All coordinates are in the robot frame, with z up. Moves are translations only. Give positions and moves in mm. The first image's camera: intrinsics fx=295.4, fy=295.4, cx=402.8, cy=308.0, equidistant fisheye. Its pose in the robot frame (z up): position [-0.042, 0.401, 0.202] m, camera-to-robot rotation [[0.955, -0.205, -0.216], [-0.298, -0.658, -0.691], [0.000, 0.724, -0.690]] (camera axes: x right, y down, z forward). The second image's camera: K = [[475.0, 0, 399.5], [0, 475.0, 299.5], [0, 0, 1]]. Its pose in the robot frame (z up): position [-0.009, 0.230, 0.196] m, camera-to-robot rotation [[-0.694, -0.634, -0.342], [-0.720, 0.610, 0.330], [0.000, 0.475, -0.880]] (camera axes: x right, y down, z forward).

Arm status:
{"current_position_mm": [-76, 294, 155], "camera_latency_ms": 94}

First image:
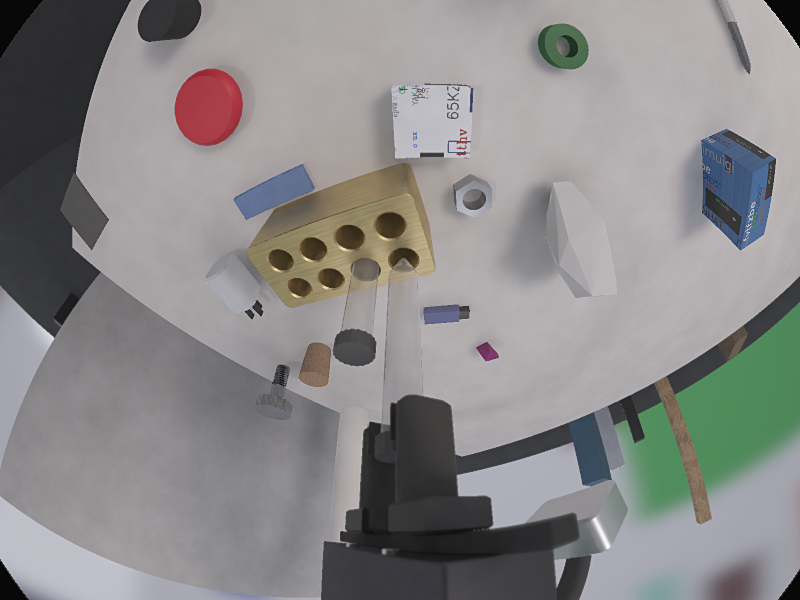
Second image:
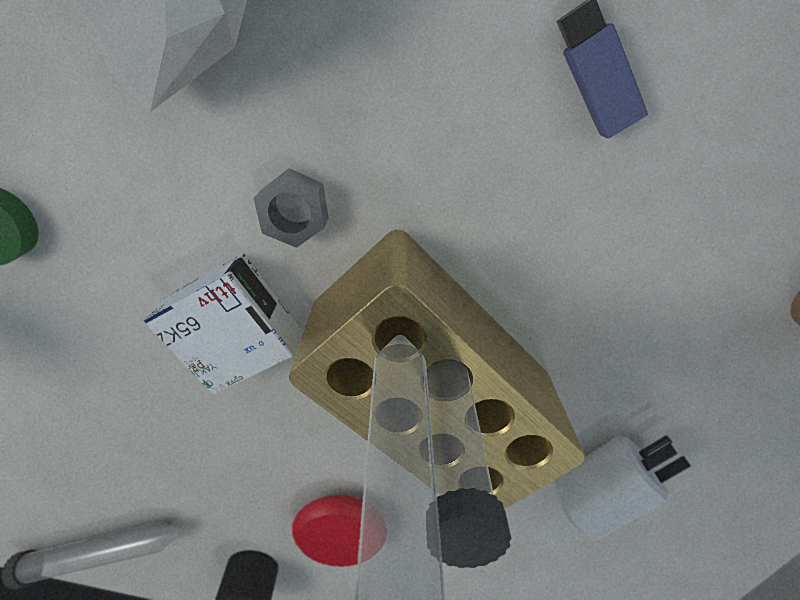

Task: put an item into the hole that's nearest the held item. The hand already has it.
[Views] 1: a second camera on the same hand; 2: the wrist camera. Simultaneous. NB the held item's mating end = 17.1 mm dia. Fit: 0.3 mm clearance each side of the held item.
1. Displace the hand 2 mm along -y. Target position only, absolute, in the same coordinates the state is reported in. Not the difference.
[-76, 292, 155]
